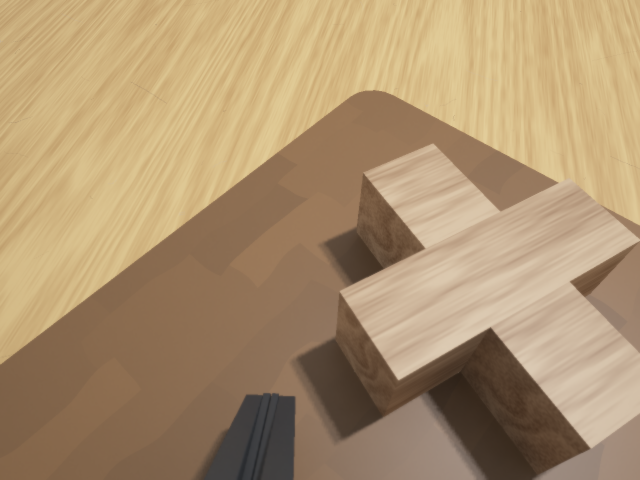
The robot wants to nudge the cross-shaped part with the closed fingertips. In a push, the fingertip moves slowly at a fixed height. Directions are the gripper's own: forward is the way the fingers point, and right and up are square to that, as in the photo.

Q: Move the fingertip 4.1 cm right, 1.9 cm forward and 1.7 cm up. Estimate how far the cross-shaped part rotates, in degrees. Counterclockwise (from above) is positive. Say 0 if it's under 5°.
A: 0
